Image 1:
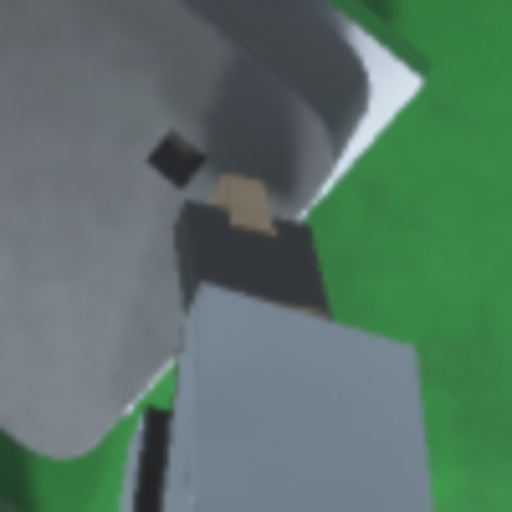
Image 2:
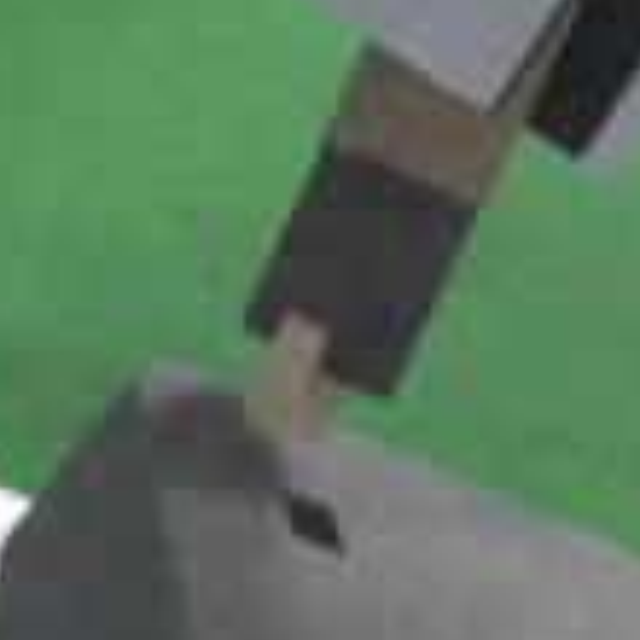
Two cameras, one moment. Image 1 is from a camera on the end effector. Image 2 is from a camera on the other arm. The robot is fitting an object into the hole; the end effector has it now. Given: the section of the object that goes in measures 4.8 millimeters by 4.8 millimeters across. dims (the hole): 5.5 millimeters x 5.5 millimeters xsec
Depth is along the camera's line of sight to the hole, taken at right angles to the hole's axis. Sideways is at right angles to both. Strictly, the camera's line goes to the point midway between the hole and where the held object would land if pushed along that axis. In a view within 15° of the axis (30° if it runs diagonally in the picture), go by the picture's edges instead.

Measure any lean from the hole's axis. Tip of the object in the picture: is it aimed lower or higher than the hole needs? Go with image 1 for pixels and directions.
higher
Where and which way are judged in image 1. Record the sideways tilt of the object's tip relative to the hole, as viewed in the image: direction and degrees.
Left, 21°
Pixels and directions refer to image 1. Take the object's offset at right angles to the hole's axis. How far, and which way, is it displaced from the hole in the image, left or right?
7.5 mm right
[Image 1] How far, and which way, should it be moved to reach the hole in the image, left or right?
7.5 mm left
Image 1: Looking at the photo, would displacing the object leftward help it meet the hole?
Yes
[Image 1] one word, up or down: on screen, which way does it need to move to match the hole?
up
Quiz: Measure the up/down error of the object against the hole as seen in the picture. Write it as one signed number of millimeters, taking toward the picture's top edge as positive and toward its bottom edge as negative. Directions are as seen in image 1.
-2.5 mm
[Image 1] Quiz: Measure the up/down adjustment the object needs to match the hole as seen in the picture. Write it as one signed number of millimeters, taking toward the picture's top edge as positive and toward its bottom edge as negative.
+2.5 mm
